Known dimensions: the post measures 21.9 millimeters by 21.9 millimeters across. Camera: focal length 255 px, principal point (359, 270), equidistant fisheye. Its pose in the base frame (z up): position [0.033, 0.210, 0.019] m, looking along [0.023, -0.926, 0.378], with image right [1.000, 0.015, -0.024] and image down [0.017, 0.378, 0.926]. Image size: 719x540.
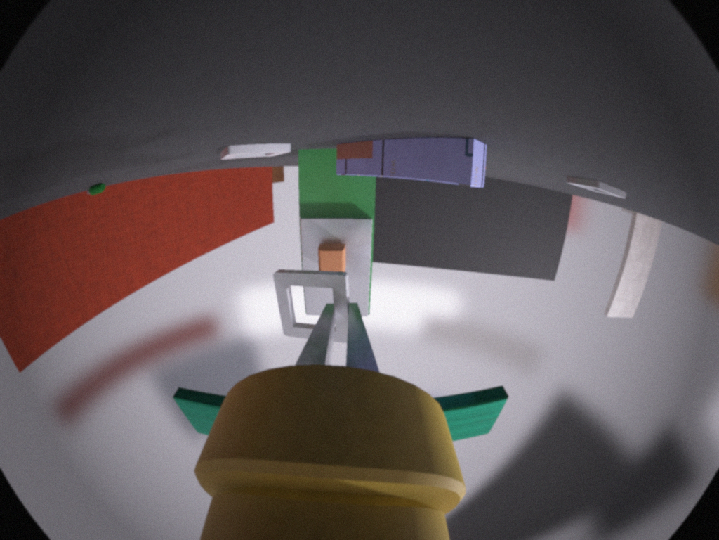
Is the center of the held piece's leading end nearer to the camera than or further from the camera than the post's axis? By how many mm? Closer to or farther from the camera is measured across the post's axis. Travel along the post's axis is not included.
Further, 1.4 mm
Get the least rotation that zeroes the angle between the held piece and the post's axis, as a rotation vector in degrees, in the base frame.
[2, 0, -11]
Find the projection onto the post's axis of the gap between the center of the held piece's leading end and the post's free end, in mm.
69.5 mm
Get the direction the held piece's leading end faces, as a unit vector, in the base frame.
[0.19, -0.98, 0.03]
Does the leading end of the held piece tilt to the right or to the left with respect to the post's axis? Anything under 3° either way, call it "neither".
Right
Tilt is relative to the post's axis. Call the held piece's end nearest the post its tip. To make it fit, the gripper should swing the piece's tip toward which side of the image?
Left
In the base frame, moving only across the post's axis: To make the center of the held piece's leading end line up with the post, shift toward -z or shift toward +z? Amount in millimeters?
-z, 0.4 mm
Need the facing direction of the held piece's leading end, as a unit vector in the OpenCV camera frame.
[0.18, -0.34, 0.92]
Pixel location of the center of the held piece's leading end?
(314, 304)
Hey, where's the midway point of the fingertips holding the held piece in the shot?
(342, 308)
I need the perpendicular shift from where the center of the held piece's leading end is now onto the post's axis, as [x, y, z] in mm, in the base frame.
[3.7, 0.0, -0.4]
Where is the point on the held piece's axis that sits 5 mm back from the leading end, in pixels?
(311, 308)
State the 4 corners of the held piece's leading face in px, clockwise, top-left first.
(277, 268), (348, 271), (351, 337), (287, 330)
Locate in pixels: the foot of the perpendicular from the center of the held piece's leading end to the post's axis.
(320, 304)
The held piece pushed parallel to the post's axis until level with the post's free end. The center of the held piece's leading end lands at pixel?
(326, 261)
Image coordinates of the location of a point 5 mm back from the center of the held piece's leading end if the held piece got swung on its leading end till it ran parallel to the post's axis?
(313, 308)
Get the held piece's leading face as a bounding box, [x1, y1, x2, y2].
[277, 268, 351, 337]
